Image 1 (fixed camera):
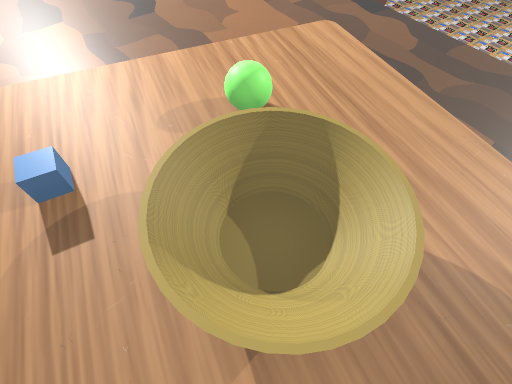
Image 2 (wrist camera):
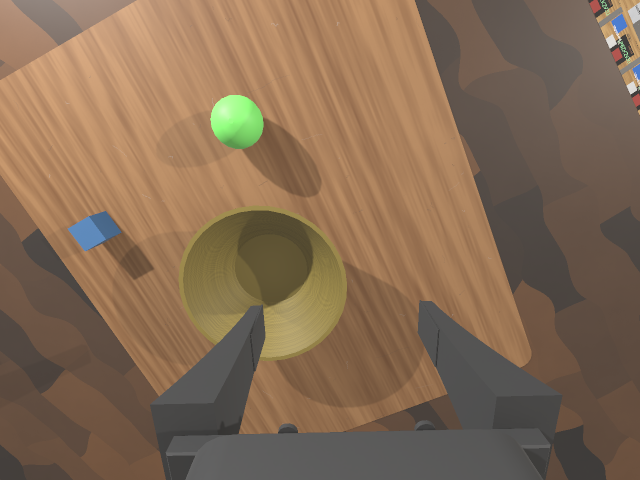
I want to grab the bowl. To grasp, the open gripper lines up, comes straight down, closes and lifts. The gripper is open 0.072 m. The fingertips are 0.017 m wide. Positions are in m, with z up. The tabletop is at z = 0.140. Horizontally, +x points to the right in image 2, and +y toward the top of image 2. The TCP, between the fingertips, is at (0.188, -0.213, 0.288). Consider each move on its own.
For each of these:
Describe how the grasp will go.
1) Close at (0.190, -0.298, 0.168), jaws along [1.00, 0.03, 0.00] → A finger hits the bowl on the way in.
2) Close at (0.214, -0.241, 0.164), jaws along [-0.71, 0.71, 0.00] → A finger hits the bowl on the way in.
